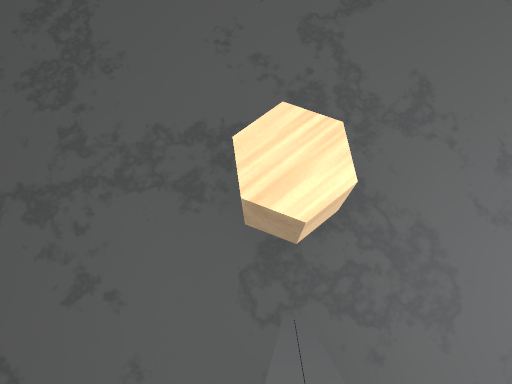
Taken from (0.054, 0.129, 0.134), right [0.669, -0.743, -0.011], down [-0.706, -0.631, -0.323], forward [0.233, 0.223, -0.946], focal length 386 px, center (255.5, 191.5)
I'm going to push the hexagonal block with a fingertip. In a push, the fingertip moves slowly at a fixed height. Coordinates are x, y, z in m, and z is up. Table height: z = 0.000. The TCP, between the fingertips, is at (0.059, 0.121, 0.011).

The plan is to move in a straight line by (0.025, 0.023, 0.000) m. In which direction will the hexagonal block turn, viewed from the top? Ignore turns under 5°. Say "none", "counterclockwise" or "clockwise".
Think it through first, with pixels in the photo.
The push goes from (293, 330) to (289, 220).
In the photo, it goes mostly up.
The center of mass is at (289, 177).
The push's line passes through the center of mass.
Pushing up, through the center of mass, slides it with almost no turn.
Answer: none
